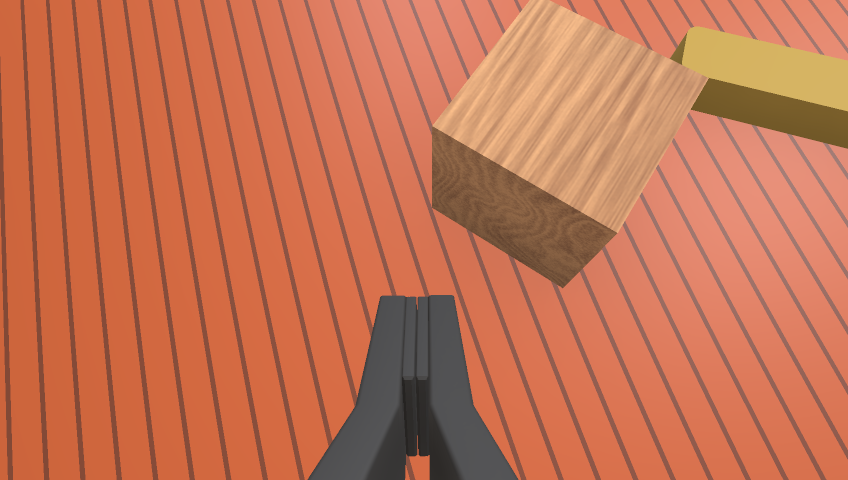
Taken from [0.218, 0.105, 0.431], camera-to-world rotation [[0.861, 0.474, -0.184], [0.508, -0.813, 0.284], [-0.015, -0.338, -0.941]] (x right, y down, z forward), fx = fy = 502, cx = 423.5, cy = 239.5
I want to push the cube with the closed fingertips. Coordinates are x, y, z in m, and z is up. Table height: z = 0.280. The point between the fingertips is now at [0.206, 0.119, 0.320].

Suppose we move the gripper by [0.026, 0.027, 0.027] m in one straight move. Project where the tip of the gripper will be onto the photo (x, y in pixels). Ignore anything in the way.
[620, 254]

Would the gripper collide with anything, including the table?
No.

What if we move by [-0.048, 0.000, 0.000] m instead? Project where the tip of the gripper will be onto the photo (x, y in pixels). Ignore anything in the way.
[243, 232]
